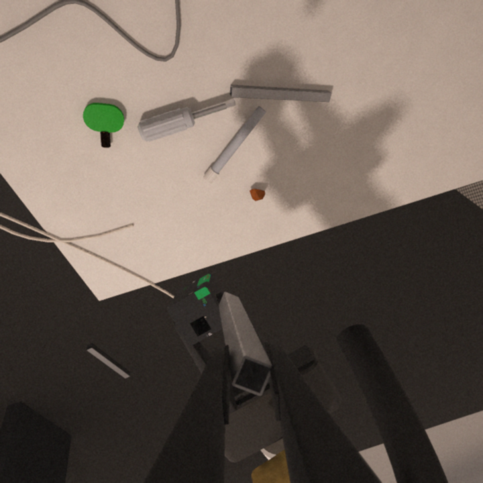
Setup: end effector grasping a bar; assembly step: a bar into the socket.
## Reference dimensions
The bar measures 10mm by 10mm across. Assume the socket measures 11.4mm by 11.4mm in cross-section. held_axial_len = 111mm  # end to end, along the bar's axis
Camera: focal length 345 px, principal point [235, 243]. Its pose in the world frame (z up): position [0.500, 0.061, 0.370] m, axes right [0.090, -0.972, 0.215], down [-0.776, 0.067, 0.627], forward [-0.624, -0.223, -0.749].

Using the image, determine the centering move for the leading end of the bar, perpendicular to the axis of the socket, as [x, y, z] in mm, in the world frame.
[-23.3, 20.7, 9.4]

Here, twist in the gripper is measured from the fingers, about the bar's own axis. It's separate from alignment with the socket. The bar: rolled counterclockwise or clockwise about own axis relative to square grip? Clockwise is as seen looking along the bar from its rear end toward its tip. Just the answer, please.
clockwise

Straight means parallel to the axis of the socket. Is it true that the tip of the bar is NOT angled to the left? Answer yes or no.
no

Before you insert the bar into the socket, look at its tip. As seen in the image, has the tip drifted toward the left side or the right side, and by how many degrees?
The left side, 3 degrees

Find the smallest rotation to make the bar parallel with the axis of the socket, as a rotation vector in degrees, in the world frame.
[-3, -5, 3]

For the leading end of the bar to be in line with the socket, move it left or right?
left

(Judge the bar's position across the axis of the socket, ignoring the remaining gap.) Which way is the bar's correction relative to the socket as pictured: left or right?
Left

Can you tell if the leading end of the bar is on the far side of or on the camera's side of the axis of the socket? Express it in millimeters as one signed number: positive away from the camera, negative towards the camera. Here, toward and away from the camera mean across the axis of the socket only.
-28.3

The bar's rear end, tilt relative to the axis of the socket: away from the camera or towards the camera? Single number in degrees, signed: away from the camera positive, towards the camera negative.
-6

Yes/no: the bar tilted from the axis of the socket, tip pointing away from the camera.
yes

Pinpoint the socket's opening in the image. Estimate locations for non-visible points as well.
[200, 326]

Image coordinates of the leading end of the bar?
[228, 301]

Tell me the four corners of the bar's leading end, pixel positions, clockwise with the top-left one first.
[224, 291], [239, 297], [233, 312], [218, 306]

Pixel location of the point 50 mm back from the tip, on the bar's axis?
[235, 323]

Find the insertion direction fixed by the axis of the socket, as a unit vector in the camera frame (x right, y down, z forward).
[-0.01, -0.13, 0.99]

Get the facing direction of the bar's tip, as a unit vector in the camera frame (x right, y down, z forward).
[-0.09, -0.04, 1.00]

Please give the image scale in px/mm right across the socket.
1.4

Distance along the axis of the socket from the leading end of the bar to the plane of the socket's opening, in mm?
25.8 mm

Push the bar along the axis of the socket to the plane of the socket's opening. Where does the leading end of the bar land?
[229, 291]

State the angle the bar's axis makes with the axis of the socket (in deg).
7°
